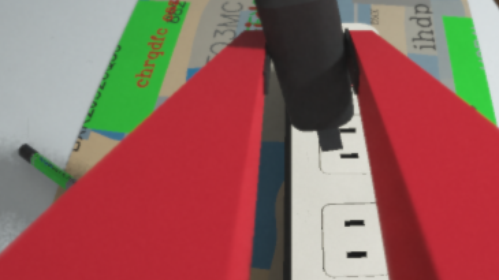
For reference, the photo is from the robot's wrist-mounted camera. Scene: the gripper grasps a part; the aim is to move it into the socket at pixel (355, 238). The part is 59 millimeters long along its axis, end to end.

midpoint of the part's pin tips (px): (331, 134)
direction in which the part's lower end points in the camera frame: [0.21, 0.79, 0.57]
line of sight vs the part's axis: 43.4°
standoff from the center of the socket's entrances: 44 mm
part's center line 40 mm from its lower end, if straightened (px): (340, 37)
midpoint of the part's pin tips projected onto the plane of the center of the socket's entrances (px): (324, 204)
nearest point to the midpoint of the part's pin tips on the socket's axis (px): (370, 173)
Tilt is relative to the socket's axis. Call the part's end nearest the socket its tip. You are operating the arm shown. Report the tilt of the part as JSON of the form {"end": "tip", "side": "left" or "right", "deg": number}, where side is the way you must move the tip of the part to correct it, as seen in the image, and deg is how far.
{"end": "tip", "side": "left", "deg": 13.0}
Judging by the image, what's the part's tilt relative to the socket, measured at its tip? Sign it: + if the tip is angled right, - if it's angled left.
13.0°
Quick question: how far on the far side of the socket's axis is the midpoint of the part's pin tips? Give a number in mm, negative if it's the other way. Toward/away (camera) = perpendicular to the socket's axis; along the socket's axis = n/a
+12
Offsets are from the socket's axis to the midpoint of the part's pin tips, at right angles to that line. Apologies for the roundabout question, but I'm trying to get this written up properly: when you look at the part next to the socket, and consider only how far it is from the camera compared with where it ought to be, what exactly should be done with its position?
Move it closer to the camera
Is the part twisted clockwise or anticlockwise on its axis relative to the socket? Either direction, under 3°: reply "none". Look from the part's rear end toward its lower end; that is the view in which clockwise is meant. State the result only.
none
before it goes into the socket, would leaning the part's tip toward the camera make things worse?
yes
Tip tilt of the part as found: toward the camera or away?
As found, the tip is tilted 4.1° toward the camera.
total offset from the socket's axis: 18 mm
